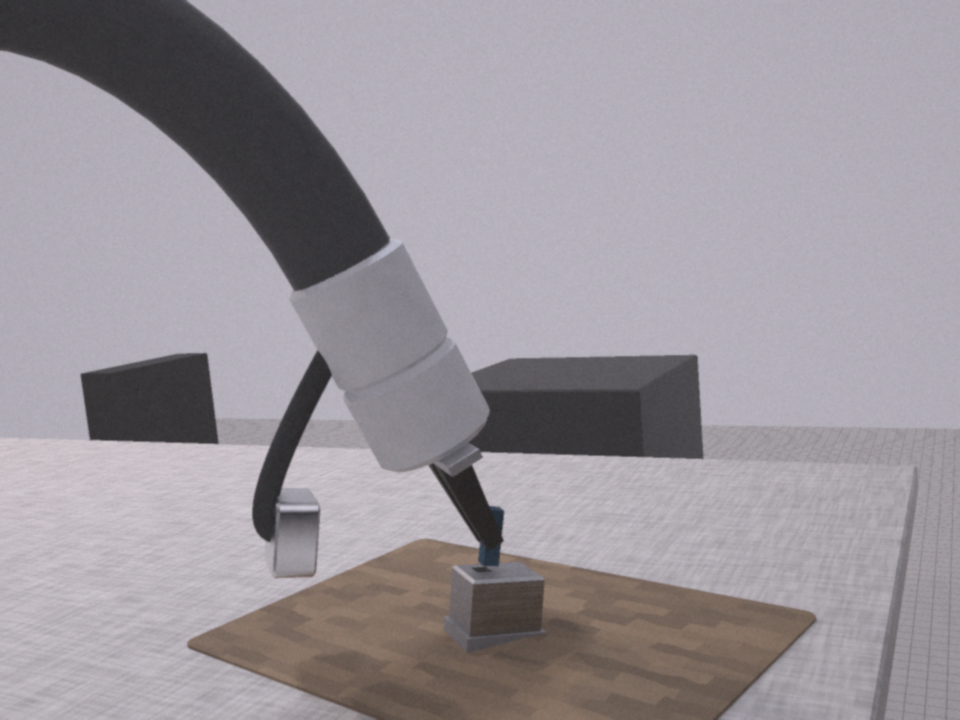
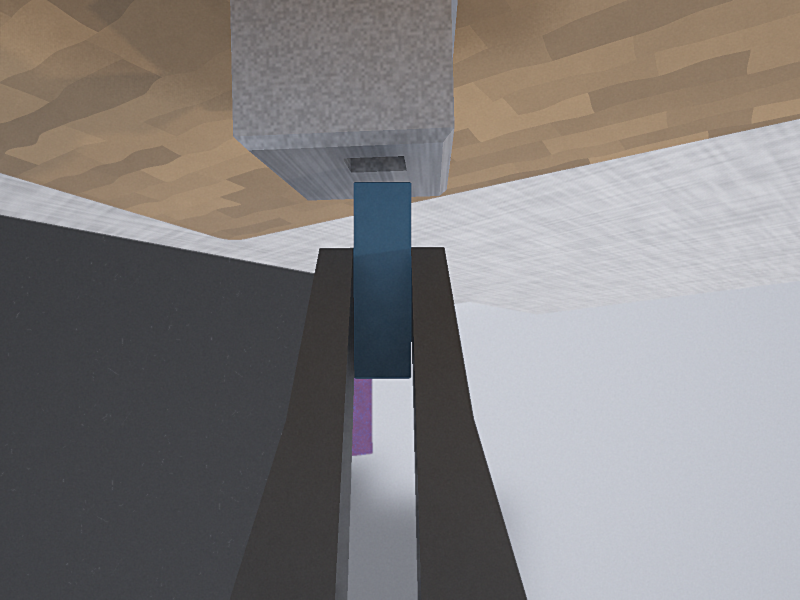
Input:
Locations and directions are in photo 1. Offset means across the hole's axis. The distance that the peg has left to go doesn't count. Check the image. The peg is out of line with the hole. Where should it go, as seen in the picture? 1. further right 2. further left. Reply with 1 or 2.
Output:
2
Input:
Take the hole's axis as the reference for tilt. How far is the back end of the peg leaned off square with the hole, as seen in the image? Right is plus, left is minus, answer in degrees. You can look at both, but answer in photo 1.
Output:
1.9°
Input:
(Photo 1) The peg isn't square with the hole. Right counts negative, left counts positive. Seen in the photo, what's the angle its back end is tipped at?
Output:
-1.9°
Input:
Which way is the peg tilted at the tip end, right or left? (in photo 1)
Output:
Left
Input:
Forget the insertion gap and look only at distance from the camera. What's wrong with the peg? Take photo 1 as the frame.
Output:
Too far from the camera.
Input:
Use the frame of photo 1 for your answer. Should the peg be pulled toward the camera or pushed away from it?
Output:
pulled
